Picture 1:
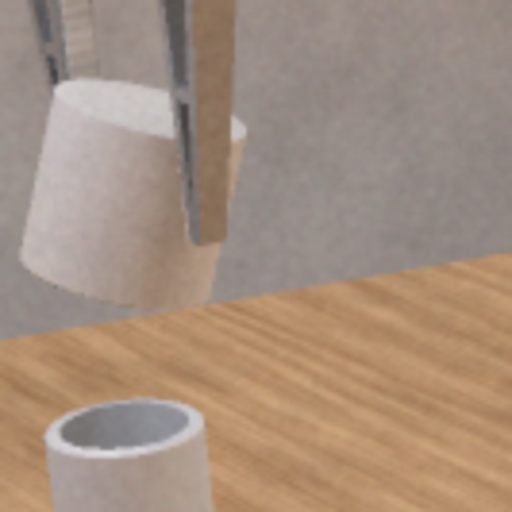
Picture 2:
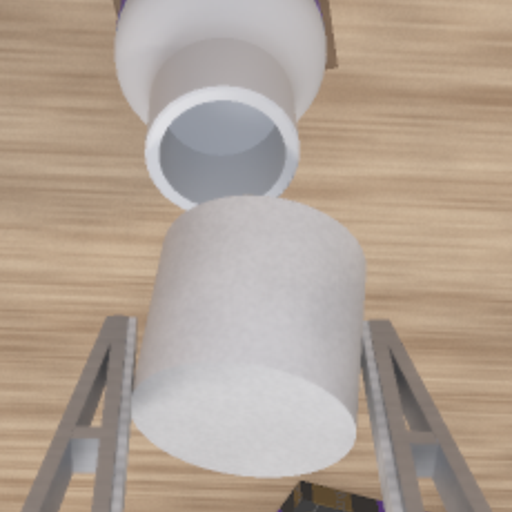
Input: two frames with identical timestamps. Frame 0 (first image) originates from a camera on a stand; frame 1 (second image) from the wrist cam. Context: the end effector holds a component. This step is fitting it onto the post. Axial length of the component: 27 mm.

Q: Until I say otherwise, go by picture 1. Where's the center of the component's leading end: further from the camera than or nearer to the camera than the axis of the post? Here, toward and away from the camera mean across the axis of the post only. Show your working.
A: Picture 1: leading end at (114, 277), post at (124, 425)
Picture 2: leading end at (263, 260), post at (222, 155)
Let g be the gap along the axis, d the offset away from picture 1's camera, and s the offset to the right in picture 1
s ≈ 1.2 mm
In picture 1 it looks 23.2 mm out along the axis: 0.94 g + 0.34 d = 23.2
In picture 2 it looks 5.8 mm across the axis (right is positive): 0.87 d - 0.49 s = 5.8
Solving: g = 22.0 mm, d = 7.3 mm
Answer: Further
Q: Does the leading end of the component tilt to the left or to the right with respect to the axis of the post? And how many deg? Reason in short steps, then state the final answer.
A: Leading end at (114, 277)
20 mm back along its center line: (141, 154)
If it were straight, that would be at (100, 153)
The difference has a component of 40.3 px to the right
At about 6.49 px/mm, that's 40.3 / 6.49 = 6.2 mm
Its tail end leans asin(6.2 / 20) = 18° that way, so its leading end points to the left
Answer: Left, 18°
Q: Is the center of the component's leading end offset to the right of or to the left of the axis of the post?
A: Right
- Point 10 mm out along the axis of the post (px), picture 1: (117, 365)
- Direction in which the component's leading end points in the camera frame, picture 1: [-0.23, 0.90, 0.37]
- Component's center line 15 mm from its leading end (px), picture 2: (252, 346)
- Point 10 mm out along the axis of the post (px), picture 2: (223, 189)
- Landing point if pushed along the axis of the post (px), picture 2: (258, 179)
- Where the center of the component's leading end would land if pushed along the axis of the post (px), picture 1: (129, 409)
